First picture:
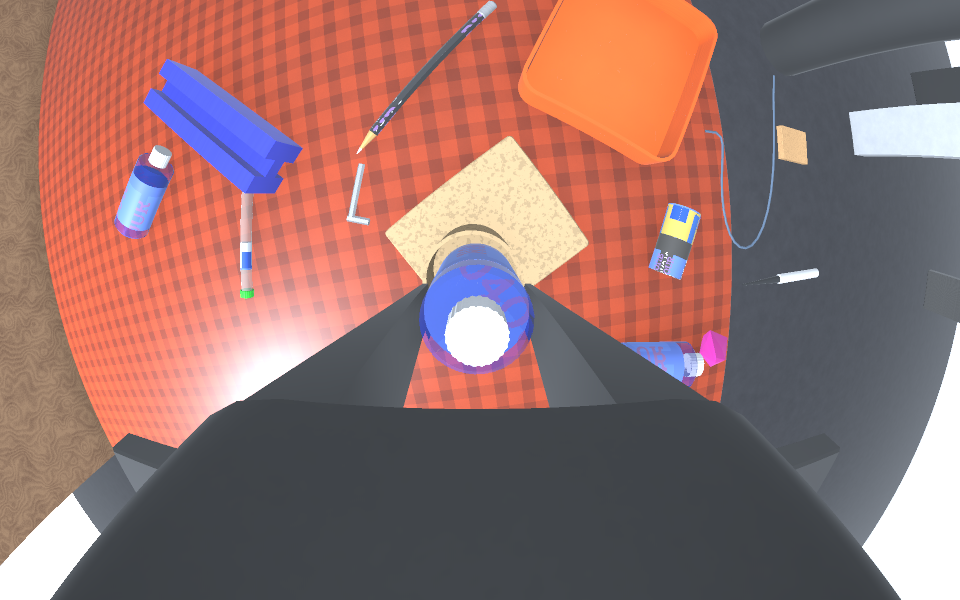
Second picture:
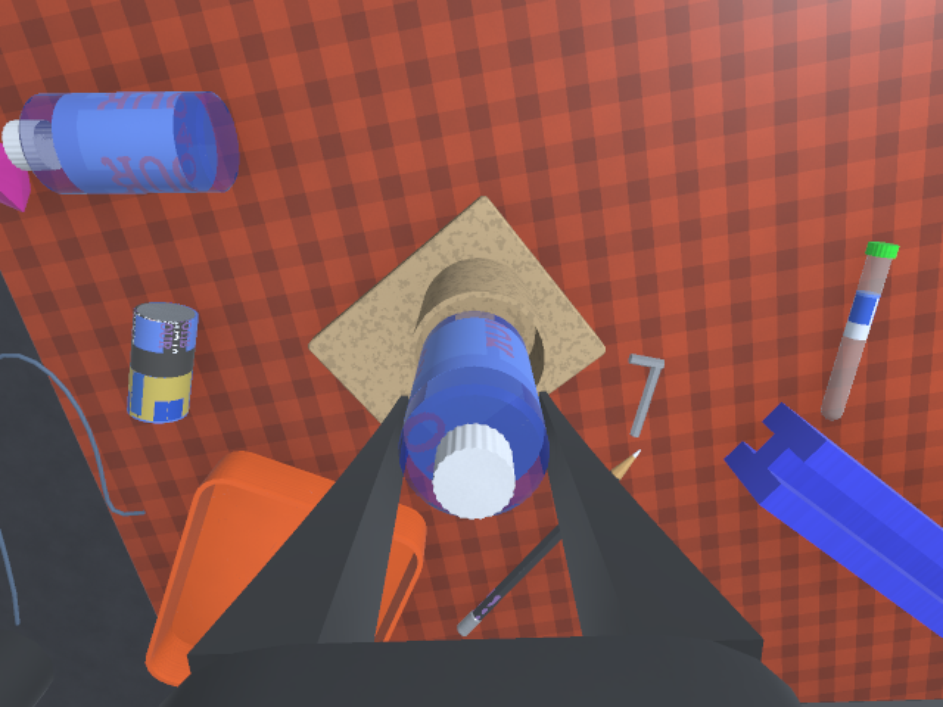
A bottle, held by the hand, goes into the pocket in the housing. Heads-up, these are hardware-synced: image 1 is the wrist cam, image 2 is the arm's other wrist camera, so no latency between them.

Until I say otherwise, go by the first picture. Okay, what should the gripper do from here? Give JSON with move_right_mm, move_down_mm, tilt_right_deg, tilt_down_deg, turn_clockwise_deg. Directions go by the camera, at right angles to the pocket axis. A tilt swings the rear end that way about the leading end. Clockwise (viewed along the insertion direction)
{"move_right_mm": -2.0, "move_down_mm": 0.0, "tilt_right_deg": 0, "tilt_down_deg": 0, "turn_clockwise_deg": 0}
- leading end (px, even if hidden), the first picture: (475, 280)
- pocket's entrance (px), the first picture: (471, 280)
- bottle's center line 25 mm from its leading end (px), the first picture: (476, 292)
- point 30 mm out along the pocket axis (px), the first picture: (470, 294)
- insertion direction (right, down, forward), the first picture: [0.01, -0.26, 0.97]
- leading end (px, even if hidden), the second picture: (474, 360)
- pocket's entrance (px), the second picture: (479, 360)
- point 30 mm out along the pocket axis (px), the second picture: (481, 394)
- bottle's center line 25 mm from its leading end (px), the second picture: (474, 388)
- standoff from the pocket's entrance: 0.3 mm
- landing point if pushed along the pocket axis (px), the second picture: (474, 360)
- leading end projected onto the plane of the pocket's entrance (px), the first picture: (475, 280)
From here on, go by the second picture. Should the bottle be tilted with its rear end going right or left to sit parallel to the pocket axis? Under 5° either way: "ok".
ok
